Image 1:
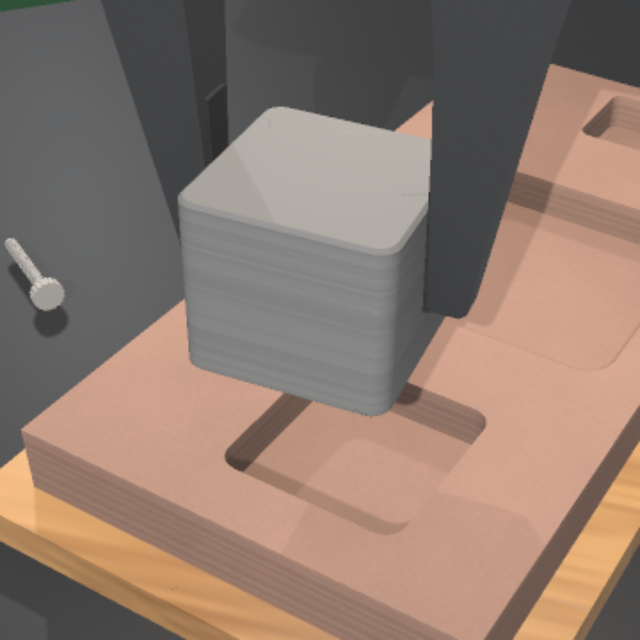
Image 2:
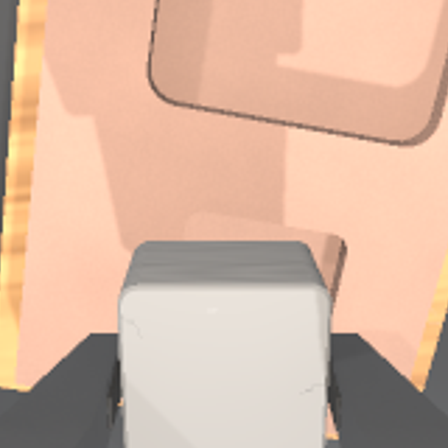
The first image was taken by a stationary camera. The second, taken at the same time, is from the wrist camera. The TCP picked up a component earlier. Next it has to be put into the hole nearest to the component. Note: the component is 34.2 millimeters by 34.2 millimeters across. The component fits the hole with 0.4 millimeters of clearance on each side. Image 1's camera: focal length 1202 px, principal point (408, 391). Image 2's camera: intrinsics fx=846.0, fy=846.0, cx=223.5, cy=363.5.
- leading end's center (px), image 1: (324, 334)
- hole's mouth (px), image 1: (358, 437)
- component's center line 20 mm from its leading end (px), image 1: (325, 230)
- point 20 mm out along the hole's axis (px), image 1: (359, 347)
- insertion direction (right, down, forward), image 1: [-0.04, 0.76, 0.65]
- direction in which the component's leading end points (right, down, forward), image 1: [-0.06, 0.77, 0.64]
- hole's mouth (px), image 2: (254, 300)
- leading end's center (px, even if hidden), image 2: (222, 324)
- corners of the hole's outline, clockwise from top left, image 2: (187, 208), (351, 237), (315, 384), (163, 360)
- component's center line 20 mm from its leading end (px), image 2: (224, 362)
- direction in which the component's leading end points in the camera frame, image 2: [-0.01, -0.37, 0.93]
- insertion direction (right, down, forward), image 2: [0.00, -0.39, 0.92]
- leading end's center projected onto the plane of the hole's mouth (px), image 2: (222, 293)
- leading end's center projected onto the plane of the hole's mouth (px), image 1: (324, 421)

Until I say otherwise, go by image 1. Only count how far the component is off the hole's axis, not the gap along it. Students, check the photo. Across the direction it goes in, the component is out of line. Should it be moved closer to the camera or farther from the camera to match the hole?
Closer

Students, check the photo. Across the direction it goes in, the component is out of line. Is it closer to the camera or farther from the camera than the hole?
Farther

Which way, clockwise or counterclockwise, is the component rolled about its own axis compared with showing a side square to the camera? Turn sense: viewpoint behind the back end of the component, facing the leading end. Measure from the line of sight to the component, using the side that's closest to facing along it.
clockwise

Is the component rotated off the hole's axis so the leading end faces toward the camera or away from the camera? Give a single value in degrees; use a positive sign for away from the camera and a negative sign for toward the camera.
-1

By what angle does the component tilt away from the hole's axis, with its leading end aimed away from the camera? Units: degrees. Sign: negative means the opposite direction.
-1

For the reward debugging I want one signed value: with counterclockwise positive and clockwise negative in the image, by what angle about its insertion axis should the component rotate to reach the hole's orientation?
-10°
